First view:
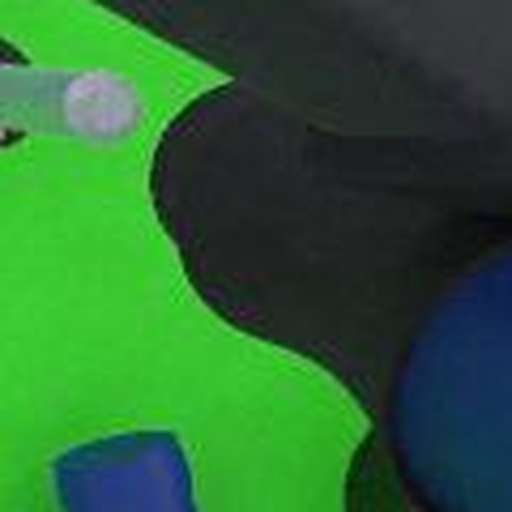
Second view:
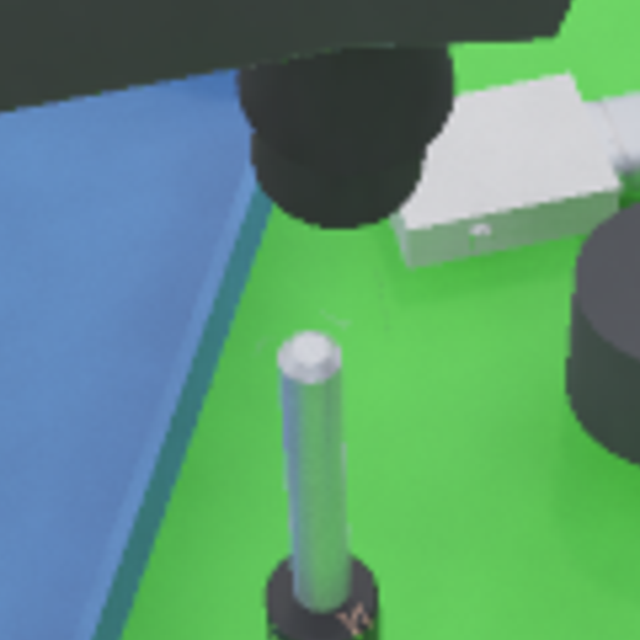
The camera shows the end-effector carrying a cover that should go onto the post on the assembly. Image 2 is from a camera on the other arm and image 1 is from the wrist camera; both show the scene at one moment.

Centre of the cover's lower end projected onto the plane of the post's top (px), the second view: [344, 369]
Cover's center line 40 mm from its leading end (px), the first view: [474, 334]
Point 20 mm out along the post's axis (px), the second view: [303, 228]
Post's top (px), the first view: [108, 108]
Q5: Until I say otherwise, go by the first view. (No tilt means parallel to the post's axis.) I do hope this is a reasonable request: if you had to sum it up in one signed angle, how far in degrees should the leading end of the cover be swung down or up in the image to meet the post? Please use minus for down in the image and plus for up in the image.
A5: -11°
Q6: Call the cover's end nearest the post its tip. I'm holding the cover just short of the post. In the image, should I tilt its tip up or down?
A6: Down
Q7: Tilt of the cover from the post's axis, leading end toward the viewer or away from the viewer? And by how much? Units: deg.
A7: 0°
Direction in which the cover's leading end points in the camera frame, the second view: [0.04, 0.54, 0.84]
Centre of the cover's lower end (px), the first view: [260, 178]
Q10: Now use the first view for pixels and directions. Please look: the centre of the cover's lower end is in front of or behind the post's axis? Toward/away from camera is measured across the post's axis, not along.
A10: Behind
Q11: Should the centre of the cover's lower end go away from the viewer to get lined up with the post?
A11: No
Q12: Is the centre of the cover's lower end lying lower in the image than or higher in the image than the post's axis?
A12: Lower
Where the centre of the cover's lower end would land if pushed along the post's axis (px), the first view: [125, 154]
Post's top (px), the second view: [309, 349]
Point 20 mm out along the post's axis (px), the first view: [182, 116]
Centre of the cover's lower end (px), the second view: [337, 156]
